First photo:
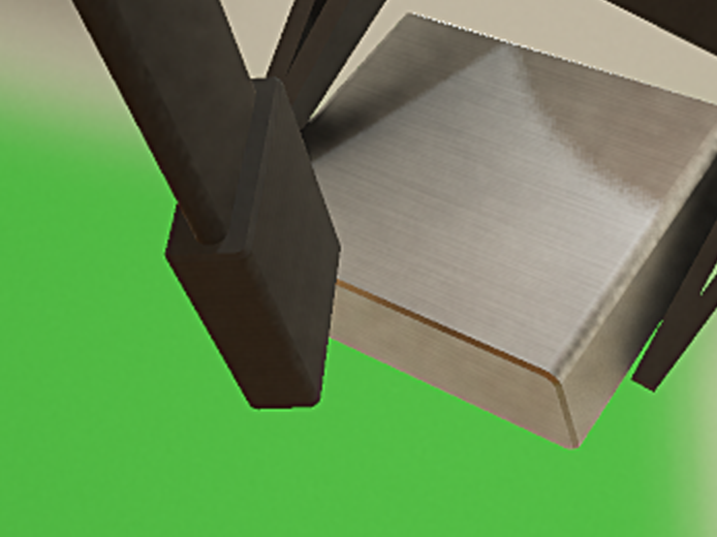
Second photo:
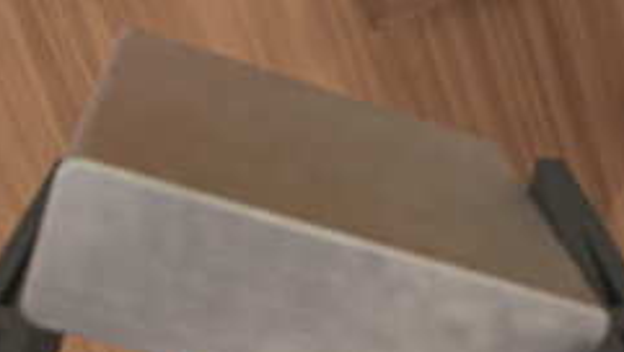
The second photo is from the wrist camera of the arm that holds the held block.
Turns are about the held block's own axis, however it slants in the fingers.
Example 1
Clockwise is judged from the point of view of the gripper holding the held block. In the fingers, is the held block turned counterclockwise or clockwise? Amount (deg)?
20 degrees clockwise
